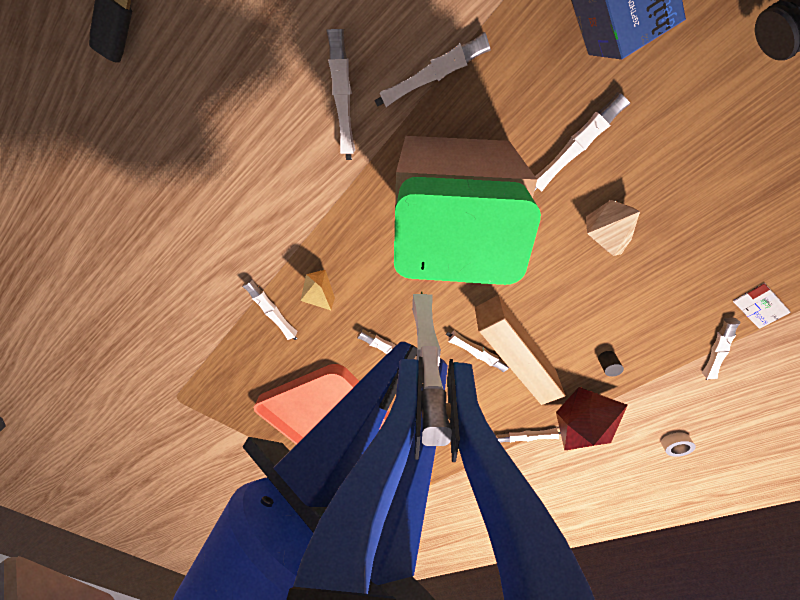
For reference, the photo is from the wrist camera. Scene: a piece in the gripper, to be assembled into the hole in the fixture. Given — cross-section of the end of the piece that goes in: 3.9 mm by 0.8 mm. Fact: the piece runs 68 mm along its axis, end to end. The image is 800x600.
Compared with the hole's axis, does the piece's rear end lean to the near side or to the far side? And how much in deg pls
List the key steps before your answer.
If it were straight, the piece would be seen about 35° from end-on
It's seen about 36° from end-on
Its rear end leans 36 - 35 = 1° to the far side, so its leading end points to the near side
Answer: far side, 1 degree
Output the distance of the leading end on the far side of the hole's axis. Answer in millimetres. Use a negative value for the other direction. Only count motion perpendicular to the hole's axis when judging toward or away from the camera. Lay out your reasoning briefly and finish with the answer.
Leading end at (421, 294), hole at (422, 265)
Gap along the axis ≈ 19.9 mm
Pushed straight in, it lands at (422, 270)
Its miss has a component of 4.8 px to the far side
Scale that way ≈ 1.84 px/mm
Offset = 4.8 / 1.84 = 2.6 mm
Answer: 2.6
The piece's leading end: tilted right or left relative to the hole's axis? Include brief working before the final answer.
Leading end at (421, 294)
50 mm back along its center line: (431, 386)
If it were straight, that would be at (417, 386)
The difference has a component of 13.8 px right
At about 3.17 px/mm, that's 13.8 / 3.17 = 4.4 mm
Its rear end leans asin(4.4 / 50) = 5° that way, so its leading end points left
Answer: left
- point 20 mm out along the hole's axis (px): (421, 290)
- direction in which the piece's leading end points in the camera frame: [-0.02, -0.59, 0.80]
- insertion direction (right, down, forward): [0.07, -0.59, 0.81]
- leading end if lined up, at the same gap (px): (421, 289)
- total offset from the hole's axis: 2.6 mm
